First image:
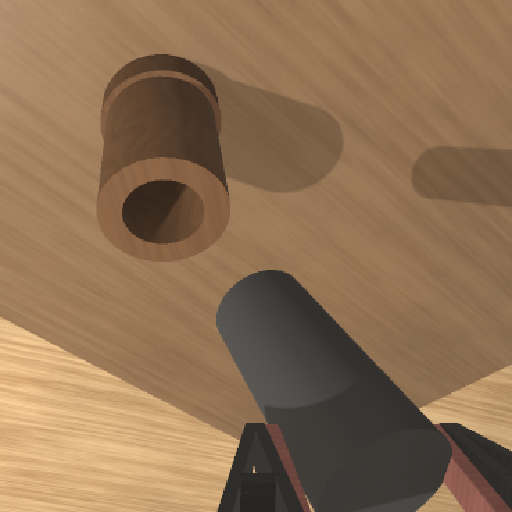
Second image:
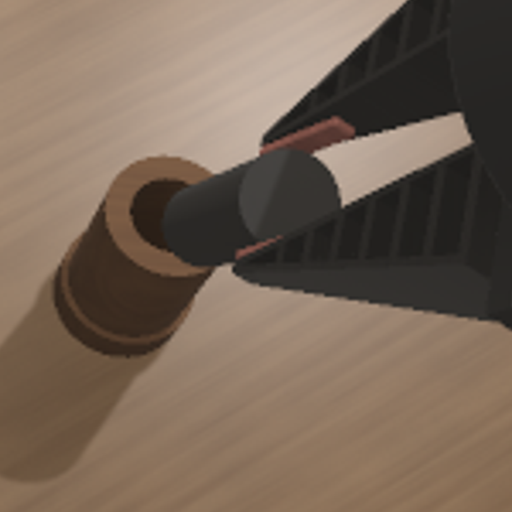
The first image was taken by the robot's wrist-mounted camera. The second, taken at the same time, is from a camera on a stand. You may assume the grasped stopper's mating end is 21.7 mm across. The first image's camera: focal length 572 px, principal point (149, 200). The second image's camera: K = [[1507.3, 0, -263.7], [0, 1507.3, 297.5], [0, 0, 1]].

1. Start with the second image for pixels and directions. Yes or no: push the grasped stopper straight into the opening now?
No. Swing the grasped stopper's rear end 6° left and 18° toward the top of the picture, pivoting on its tip. Move the grasped stopper 4.7 mm right and 20.0 mm toward the top of the picture. Then guide it straight in.
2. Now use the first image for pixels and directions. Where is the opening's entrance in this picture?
(163, 213)
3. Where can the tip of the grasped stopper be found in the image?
(260, 309)
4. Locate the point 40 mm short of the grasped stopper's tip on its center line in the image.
(368, 461)
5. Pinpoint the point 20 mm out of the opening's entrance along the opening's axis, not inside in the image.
(164, 266)
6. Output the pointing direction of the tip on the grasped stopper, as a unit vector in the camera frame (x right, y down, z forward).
[-0.26, -0.43, 0.86]
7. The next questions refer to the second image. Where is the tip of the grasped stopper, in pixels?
(202, 226)
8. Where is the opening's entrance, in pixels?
(171, 215)
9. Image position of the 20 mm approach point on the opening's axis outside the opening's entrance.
(193, 181)
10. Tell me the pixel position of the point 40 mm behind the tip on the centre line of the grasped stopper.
(280, 203)
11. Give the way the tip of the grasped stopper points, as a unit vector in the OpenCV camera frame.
[-0.12, 0.07, 0.99]
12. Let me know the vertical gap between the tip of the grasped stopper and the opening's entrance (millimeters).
35.4 mm
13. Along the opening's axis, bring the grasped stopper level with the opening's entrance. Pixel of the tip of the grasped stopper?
(162, 282)
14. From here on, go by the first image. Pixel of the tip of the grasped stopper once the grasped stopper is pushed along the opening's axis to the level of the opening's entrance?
(240, 207)
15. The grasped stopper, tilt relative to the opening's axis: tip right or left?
Left
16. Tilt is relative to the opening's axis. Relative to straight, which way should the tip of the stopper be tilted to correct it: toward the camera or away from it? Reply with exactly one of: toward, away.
toward
